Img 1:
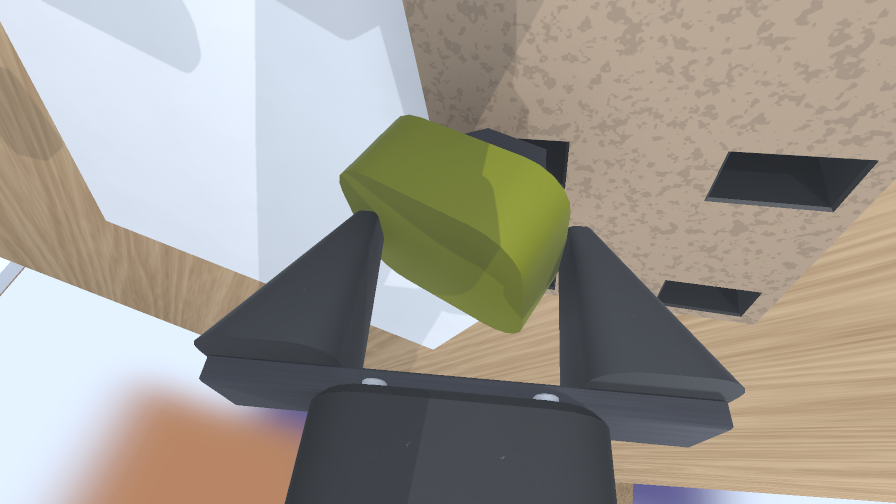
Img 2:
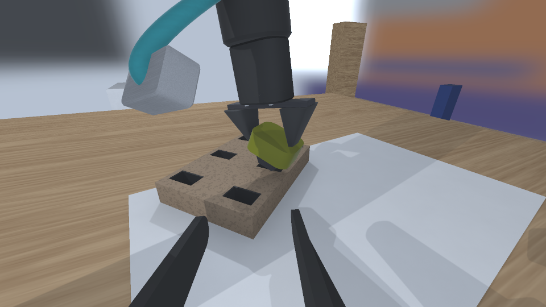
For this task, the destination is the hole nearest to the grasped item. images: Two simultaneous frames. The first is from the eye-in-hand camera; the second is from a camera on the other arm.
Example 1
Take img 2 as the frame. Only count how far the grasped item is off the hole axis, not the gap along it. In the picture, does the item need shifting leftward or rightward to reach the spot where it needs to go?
It needs shifting rightward.
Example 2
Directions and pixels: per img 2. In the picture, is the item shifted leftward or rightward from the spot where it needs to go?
It's shifted leftward.
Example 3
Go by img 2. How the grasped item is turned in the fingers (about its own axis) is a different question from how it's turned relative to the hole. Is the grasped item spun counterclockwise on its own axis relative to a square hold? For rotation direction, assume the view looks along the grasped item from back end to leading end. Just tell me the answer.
Yes
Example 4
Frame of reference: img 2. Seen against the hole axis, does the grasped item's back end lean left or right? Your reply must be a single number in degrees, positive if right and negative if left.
18.5
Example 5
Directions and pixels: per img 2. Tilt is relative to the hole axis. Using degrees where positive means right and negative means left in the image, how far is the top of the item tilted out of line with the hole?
18.5°
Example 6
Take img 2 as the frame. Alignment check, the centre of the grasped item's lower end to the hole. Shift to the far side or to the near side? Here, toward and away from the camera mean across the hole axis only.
Far side
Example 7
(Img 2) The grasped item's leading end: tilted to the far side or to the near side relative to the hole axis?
Far side
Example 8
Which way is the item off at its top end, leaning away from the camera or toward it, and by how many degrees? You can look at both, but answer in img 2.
Toward the camera, 9.8°
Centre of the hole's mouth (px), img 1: (513, 162)
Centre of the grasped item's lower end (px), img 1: (516, 151)
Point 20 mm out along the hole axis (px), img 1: (502, 207)
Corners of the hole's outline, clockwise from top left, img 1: (461, 137), (566, 143), (562, 186), (468, 178)
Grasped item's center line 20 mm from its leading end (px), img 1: (482, 194)
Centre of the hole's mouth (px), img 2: (271, 165)
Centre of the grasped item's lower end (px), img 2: (267, 165)
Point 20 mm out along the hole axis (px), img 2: (271, 152)
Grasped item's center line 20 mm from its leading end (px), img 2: (271, 153)
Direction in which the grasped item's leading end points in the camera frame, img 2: [-0.32, 0.78, 0.54]
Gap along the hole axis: 0.48 cm
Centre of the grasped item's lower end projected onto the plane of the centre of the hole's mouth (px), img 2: (267, 168)
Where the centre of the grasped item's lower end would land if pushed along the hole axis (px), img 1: (518, 141)
